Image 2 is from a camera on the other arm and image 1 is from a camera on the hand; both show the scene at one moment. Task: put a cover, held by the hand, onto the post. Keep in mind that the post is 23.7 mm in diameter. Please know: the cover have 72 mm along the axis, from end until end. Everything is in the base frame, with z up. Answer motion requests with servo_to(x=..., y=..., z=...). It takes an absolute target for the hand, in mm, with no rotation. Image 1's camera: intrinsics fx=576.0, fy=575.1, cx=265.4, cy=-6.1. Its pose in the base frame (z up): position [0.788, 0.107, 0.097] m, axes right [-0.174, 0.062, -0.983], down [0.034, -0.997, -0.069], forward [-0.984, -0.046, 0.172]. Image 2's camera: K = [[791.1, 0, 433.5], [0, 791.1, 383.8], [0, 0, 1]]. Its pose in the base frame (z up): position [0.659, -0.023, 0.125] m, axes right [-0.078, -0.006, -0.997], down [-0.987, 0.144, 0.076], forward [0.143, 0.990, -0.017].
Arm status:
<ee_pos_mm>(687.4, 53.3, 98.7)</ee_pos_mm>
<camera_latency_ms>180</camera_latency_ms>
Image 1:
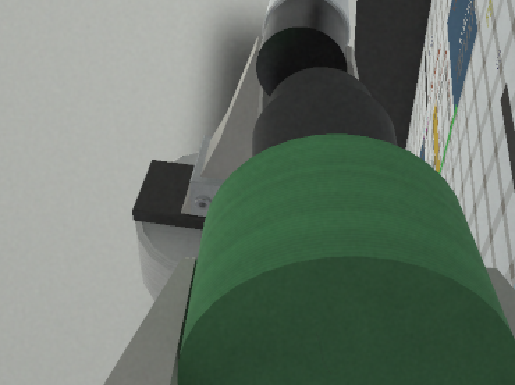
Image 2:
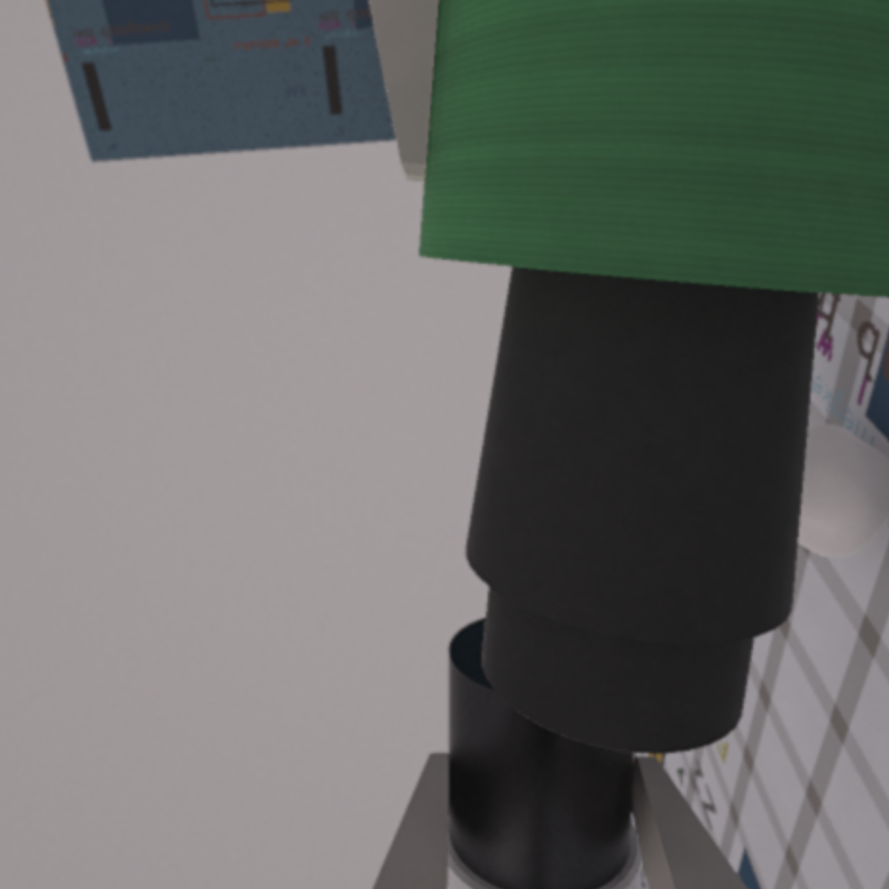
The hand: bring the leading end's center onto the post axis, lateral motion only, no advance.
servo_to(x=691.0, y=64.3, z=104.2)

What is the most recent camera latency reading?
180 ms
